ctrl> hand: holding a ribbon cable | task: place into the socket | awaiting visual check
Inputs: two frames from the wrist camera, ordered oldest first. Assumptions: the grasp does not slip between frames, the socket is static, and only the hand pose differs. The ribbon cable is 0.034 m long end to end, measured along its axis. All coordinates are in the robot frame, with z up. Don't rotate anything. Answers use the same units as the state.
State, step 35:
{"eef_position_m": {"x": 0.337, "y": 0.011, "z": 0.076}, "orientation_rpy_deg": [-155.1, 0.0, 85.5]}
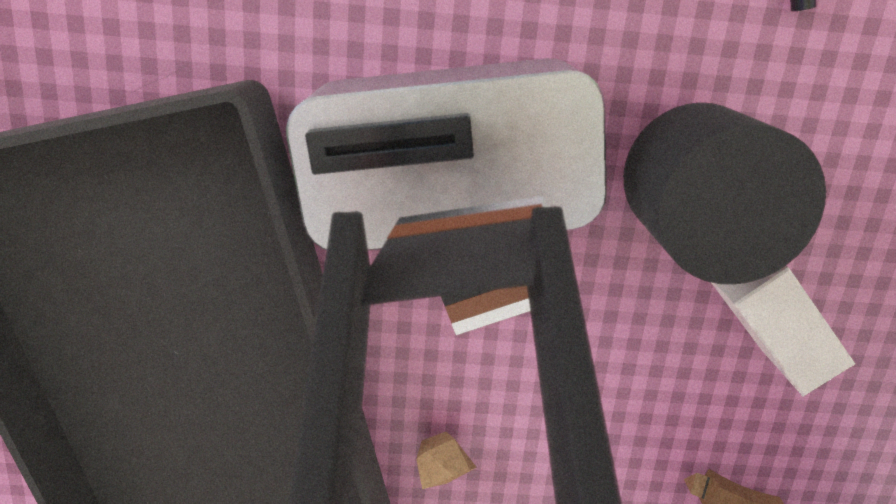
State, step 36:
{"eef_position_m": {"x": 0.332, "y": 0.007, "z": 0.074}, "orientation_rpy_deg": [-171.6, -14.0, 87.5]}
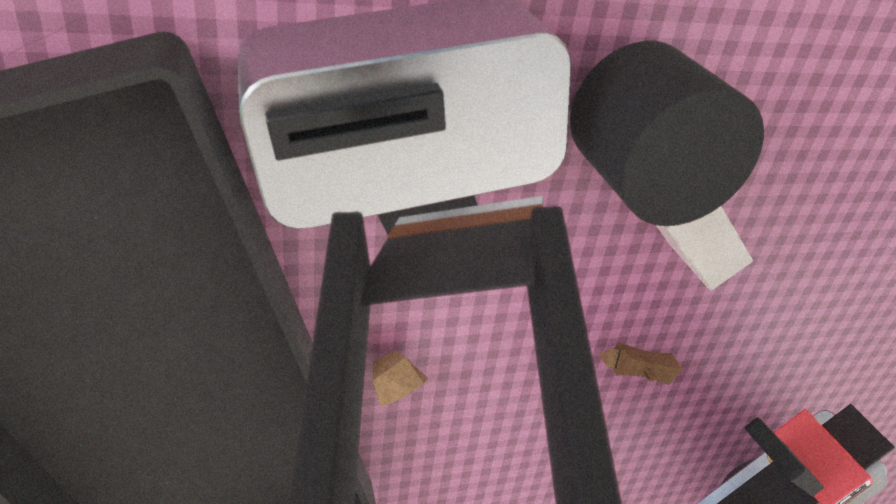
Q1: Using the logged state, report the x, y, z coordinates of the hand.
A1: {"x": 0.332, "y": 0.007, "z": 0.074}
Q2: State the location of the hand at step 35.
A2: {"x": 0.337, "y": 0.011, "z": 0.076}
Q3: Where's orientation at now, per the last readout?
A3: [-171.6, -14.0, 87.5]
